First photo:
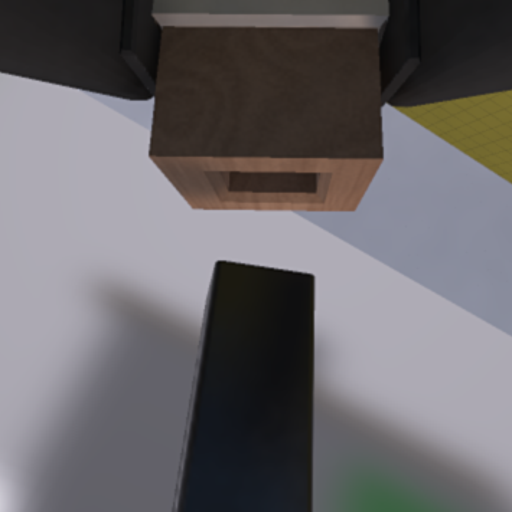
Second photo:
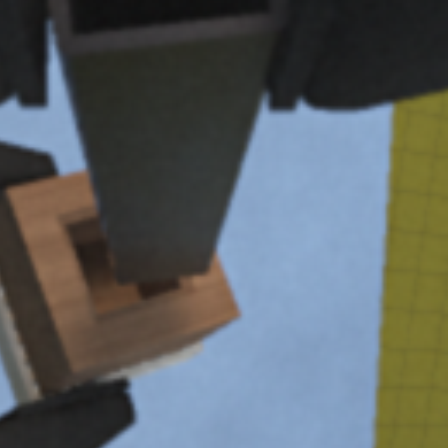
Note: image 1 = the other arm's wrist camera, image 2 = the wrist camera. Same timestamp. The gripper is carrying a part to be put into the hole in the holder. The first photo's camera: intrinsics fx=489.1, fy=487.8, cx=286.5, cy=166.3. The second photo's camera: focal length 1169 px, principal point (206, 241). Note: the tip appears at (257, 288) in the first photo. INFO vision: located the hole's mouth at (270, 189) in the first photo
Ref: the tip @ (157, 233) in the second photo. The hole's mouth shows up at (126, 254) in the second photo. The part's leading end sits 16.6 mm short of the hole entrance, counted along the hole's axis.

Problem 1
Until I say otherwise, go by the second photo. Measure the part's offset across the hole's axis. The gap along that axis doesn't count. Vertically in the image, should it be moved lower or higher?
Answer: Higher
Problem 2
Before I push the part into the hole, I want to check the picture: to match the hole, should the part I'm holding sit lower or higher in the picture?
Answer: higher
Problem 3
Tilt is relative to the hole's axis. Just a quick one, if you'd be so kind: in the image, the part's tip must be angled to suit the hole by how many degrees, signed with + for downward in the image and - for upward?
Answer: +10°
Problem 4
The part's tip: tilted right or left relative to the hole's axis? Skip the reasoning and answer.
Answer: Right
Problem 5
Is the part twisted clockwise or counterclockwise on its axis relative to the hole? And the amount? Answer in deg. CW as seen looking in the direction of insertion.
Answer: 13° clockwise
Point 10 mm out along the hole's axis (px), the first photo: (268, 247)
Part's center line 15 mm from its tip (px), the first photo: (248, 389)
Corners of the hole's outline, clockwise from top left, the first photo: (215, 174), (321, 175), (316, 201), (228, 200)
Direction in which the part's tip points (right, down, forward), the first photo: [0.04, -0.77, 0.64]
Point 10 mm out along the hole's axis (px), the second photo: (146, 235)
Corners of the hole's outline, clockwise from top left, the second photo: (66, 221), (152, 198), (185, 285), (100, 312)
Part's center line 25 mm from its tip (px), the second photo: (157, 201)
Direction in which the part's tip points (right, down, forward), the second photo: [-0.04, 0.17, 0.99]
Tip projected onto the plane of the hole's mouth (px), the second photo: (124, 263)
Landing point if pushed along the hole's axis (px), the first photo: (261, 187)
